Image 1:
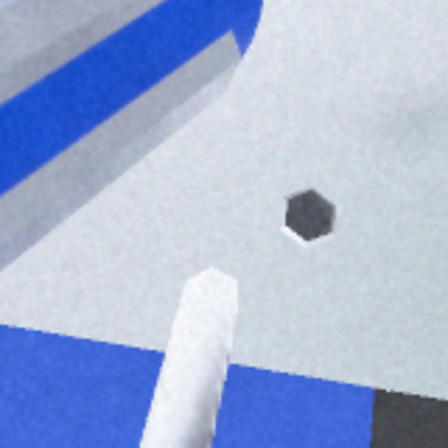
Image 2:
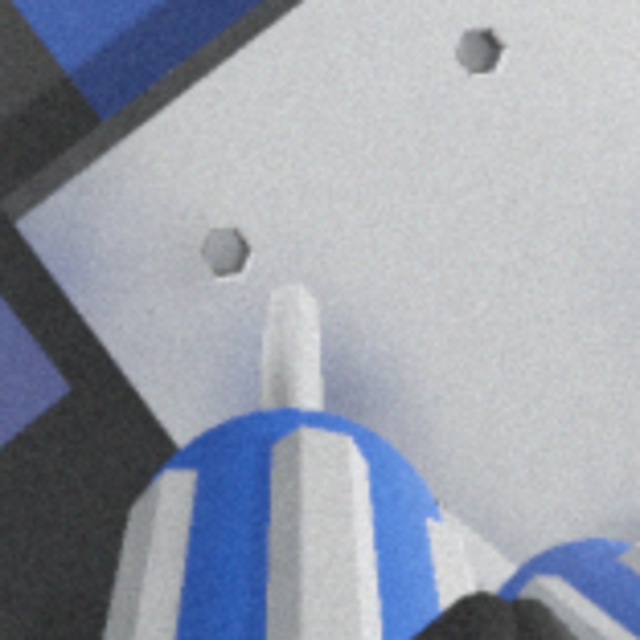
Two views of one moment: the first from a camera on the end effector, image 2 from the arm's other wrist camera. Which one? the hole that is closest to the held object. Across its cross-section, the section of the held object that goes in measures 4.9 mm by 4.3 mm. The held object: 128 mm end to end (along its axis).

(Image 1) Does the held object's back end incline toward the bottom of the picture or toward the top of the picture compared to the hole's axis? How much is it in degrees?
0°
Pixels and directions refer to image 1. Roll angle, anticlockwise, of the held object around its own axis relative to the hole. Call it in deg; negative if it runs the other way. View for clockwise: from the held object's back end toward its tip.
5
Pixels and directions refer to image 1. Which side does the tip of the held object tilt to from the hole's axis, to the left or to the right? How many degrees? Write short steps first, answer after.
Tip at (212, 293)
30 mm back along its center line: (178, 433)
If it were straight, that would be at (81, 427)
The difference has a component of 93.1 px to the right
At about 13.13 px/mm, that's 93.1 / 13.13 = 7.1 mm
Its back end leans asin(7.1 / 30) = 14° that way, so its tip points to the left
Answer: left, 14°
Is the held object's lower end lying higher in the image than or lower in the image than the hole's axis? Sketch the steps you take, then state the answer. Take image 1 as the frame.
Tip at (212, 293), hole at (307, 217)
Gap along the axis ≈ 29.9 mm
Pushed straight in, it lands at (312, 192)
Its miss has a component of 25.2 px toward the top of the picture
Scale that way ≈ 10.11 px/mm
Offset = 25.2 / 10.11 = 2.5 mm
Answer: higher
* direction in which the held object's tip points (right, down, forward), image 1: [0.00, -0.22, 0.98]
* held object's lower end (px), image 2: (291, 308)
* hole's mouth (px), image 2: (227, 254)
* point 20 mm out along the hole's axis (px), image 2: (259, 273)
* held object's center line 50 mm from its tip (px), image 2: (288, 507)
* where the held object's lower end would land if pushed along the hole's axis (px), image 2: (240, 275)
